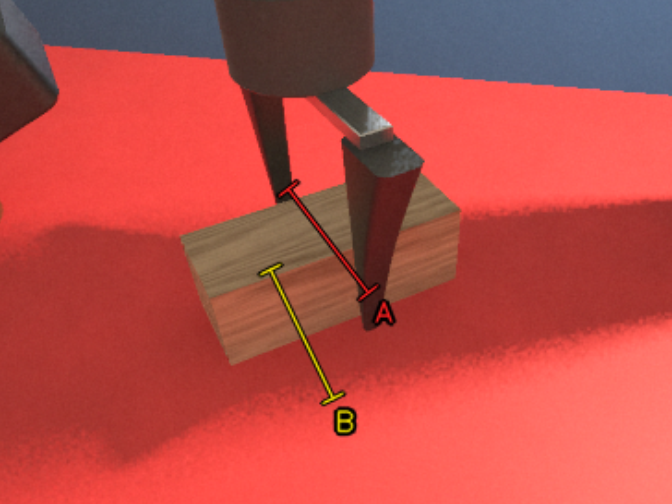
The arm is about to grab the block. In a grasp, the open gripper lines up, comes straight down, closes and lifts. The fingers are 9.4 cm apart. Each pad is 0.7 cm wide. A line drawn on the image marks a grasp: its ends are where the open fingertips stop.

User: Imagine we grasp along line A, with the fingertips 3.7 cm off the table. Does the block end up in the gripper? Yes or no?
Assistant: Yes
